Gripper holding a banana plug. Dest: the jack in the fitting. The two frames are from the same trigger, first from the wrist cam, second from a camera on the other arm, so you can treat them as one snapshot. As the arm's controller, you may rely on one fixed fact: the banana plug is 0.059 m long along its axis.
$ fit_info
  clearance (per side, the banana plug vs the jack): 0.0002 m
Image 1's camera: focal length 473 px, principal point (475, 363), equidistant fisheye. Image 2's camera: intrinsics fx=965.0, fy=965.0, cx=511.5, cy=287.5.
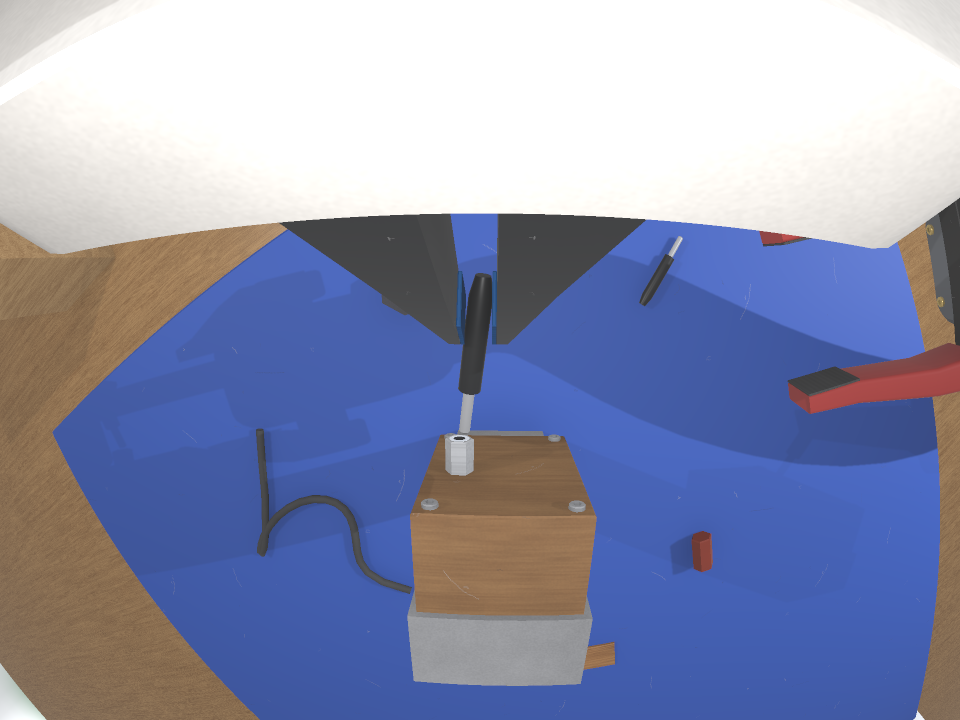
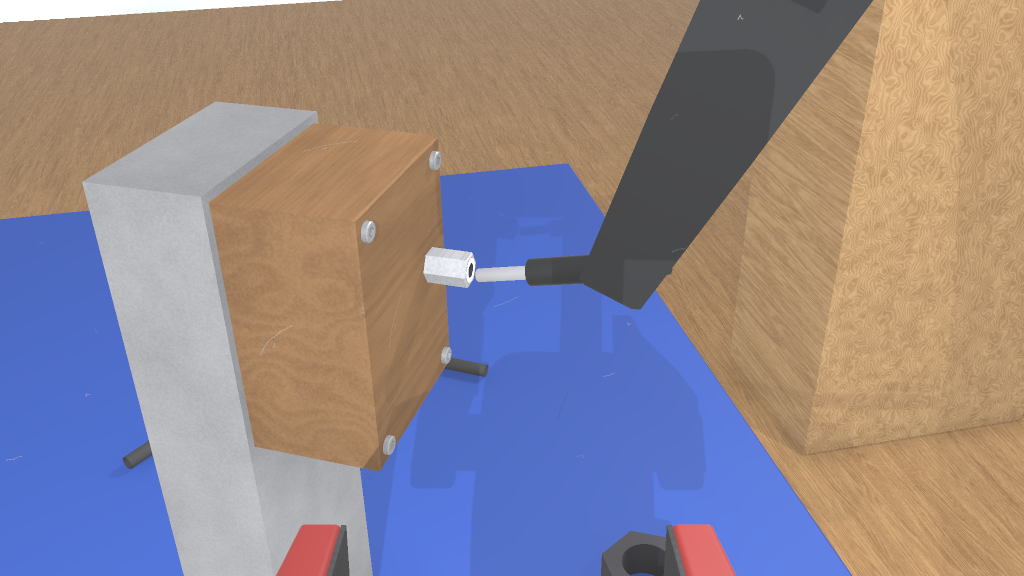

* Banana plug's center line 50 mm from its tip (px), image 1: (480, 302)
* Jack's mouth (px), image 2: (470, 270)
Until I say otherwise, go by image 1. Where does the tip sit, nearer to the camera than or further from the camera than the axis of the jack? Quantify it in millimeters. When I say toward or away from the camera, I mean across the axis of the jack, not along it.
0 mm
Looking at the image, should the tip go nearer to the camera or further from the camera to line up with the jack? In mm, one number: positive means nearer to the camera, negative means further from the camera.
0
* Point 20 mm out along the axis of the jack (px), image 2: (535, 279)
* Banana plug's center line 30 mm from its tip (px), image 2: (569, 270)
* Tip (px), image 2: (477, 275)
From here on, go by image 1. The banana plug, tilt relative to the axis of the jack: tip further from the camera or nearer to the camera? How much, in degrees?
Further, 16.1°
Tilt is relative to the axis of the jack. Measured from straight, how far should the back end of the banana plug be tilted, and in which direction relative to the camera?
16.1°, away from the camera
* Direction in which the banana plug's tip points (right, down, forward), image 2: [-0.88, 0.04, 0.48]
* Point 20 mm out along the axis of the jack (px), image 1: (459, 385)
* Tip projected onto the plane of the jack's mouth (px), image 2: (468, 274)
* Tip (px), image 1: (464, 431)
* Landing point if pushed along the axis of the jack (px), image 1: (464, 438)
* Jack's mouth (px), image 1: (459, 438)
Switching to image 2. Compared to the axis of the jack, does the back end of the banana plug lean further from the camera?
No
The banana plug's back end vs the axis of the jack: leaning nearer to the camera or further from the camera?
Nearer
